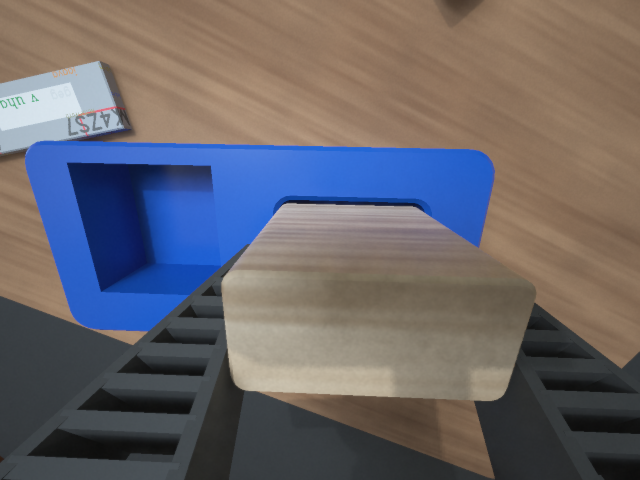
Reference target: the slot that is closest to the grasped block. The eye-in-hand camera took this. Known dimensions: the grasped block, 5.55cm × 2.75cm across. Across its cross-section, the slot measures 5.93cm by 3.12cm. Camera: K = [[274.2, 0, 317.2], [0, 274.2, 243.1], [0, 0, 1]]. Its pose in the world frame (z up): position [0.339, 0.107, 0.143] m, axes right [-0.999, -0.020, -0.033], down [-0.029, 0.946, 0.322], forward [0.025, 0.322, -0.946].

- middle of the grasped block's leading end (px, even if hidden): [347, 238]
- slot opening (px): [350, 240]
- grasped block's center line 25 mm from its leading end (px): [353, 262]
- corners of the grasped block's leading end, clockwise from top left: [281, 205], [418, 208], [410, 269], [282, 265]
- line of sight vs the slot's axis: 19°
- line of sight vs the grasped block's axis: 18°
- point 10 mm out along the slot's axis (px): [352, 248]
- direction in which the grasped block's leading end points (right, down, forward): [0.03, -0.33, 0.94]
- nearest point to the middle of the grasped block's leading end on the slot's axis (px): [350, 240]
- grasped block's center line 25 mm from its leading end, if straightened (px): [353, 261]
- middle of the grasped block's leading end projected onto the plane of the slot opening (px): [347, 237]

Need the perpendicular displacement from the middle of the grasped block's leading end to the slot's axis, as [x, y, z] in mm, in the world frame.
[-1.1, 1.1, 0.0]

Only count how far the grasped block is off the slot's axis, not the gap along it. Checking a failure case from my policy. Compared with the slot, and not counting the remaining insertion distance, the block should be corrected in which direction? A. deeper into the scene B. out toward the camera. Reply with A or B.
A

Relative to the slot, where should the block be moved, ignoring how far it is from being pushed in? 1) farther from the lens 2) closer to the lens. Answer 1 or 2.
1

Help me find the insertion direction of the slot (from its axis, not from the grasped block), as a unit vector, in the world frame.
[0.00, 0.00, -1.00]

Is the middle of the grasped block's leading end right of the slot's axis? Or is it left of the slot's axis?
left

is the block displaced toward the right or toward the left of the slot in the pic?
toward the left

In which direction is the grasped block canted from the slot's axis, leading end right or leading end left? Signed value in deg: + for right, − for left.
0

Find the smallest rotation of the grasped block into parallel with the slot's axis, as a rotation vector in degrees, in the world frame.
[0, 0, 0]
